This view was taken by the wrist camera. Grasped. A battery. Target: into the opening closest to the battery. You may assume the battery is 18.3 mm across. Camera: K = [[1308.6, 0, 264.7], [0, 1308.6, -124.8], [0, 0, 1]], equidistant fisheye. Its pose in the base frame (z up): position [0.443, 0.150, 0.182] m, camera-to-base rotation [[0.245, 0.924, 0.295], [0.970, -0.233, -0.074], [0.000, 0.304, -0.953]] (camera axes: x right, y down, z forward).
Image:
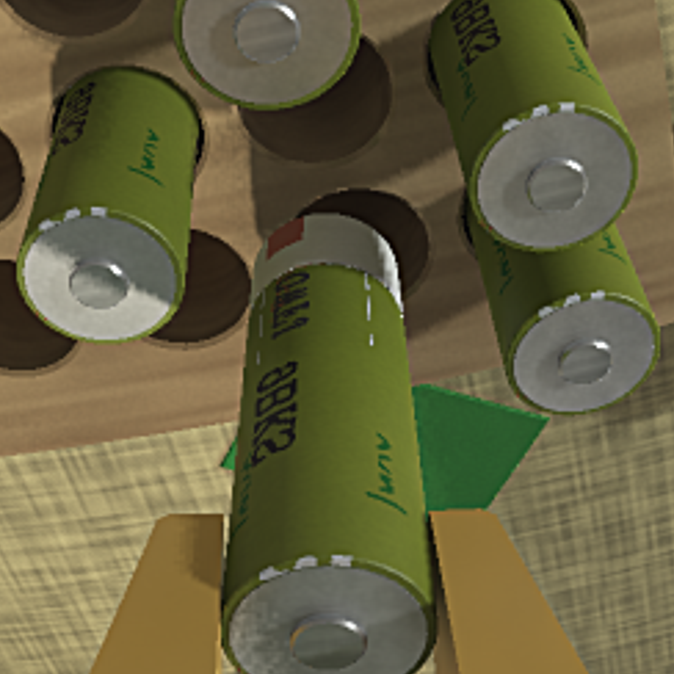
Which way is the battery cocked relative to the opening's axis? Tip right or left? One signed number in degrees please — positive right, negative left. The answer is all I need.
+1
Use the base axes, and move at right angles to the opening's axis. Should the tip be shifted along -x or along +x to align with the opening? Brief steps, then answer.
Move right ≈ 4.3 mm, along [0.15, 0.99, 0.00]
Move to the far side ≈ 4.1 mm, along [0.99, -0.15, 0.00]
x: 4.3 × 0.15 + 4.1 × 0.99 = 4.7 mm
Answer: +x
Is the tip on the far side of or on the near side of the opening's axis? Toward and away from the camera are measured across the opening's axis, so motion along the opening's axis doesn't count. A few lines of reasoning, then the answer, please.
Tip at [325, 276], opening at [356, 254]
Gap along the axis ≈ 10.4 mm
Pushed straight in, it lands at [321, 231]
Its miss has a component of 25.3 px to the near side
Scale that way ≈ 6.12 px/mm
Offset = 25.3 / 6.12 = 4.1 mm
Answer: near side
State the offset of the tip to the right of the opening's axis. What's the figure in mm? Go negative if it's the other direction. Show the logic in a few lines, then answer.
Tip at [325, 276], opening at [356, 254]
Gap along the axis ≈ 10.4 mm
Pushed straight in, it lands at [321, 231]
Its miss has a component of 32.3 px left
Scale that way ≈ 7.48 px/mm
Offset = 32.3 / 7.48 = 4.3 mm
Answer: -4.3
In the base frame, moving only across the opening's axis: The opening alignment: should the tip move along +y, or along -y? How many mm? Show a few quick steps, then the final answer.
Move right ≈ 4.3 mm, along [0.15, 0.99, 0.00]
Move to the far side ≈ 4.1 mm, along [0.99, -0.15, 0.00]
y: 4.3 × 0.99 + 4.1 × -0.15 = 3.6 mm
Answer: 3.6 mm +y
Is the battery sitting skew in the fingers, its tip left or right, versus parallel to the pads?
right
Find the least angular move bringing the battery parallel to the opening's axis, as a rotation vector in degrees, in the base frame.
[0, 7, 0]
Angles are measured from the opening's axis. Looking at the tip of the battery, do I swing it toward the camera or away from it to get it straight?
Toward
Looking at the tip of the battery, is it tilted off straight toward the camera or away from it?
Away
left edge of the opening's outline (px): [282, 260]
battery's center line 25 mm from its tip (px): [326, 384]
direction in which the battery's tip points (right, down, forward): [0.04, -0.19, 0.98]
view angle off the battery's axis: 29°
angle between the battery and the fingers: 7°
